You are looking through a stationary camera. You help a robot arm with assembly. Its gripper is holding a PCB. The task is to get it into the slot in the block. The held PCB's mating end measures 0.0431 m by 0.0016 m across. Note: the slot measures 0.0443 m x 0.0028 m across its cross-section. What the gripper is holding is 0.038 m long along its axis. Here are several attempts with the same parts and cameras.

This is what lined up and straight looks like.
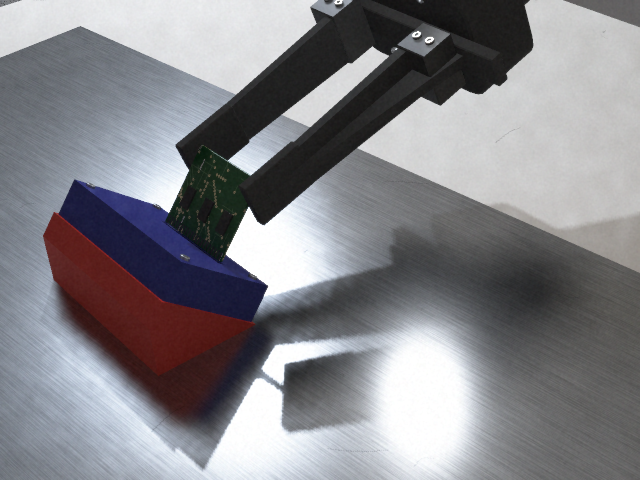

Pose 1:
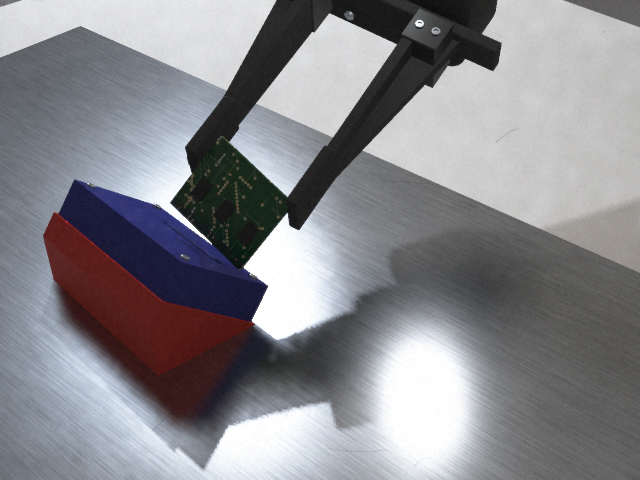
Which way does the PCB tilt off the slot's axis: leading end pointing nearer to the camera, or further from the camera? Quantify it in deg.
12° further
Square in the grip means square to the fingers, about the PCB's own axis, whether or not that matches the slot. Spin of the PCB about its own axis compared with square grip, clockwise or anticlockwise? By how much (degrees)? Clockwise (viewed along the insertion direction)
1° clockwise
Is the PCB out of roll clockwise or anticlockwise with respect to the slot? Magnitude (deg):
27° anticlockwise
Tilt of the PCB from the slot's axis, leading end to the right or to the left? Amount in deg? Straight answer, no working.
11° left
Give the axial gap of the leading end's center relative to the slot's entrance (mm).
5.7

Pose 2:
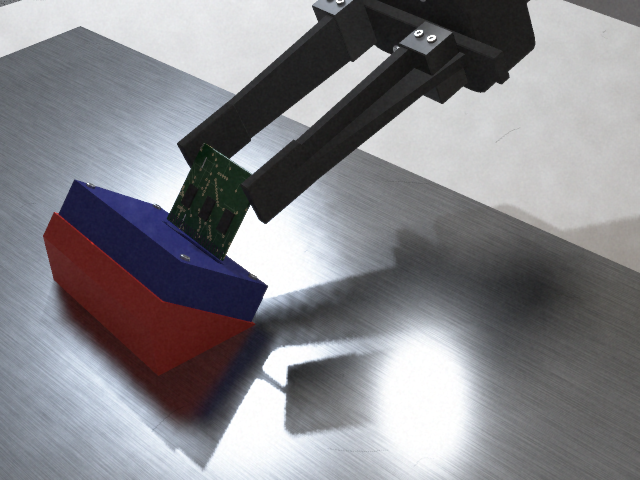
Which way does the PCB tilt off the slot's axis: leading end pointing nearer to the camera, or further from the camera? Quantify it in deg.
0°
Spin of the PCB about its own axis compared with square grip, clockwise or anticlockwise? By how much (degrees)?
0°
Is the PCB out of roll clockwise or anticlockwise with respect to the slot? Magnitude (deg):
0°
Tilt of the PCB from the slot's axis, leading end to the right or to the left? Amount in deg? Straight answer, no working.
0°
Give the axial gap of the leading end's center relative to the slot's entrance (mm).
1.4

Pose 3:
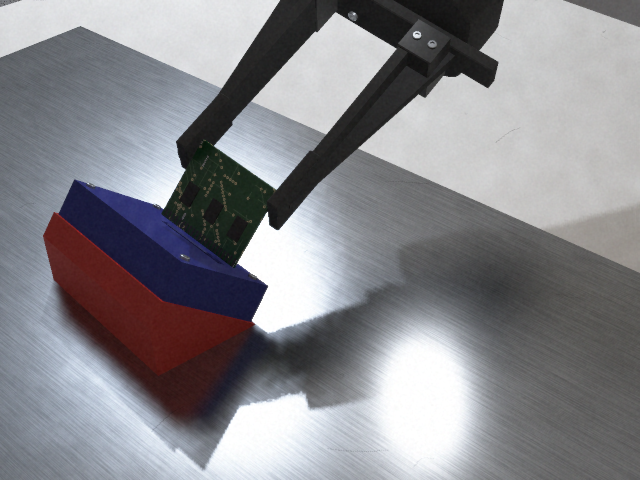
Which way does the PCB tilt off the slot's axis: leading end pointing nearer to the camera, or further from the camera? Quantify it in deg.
4° further
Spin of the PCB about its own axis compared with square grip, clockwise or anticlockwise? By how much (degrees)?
8° clockwise
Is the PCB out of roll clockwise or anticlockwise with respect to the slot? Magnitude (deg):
19° anticlockwise
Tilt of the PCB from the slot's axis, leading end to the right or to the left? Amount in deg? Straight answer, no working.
4° left
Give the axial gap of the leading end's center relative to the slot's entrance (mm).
2.2

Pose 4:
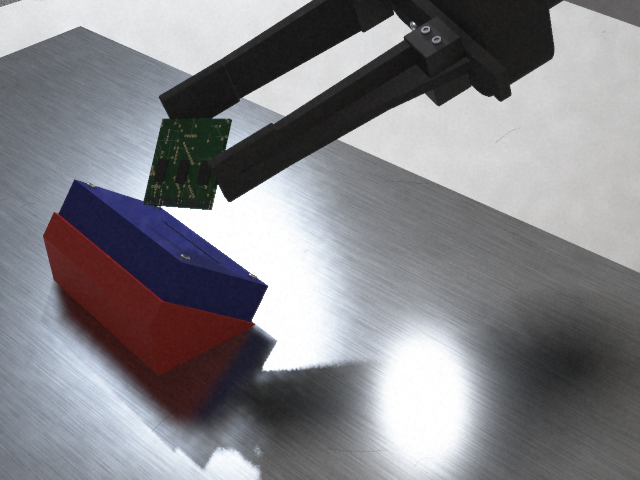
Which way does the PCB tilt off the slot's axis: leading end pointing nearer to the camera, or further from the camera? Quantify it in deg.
15° nearer
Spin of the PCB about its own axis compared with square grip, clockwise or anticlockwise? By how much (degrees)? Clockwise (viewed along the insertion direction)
0°
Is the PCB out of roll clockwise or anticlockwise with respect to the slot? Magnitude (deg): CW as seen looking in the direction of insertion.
1° clockwise
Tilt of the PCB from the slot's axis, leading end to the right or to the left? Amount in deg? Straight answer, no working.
13° right
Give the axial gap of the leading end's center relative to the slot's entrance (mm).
13.9
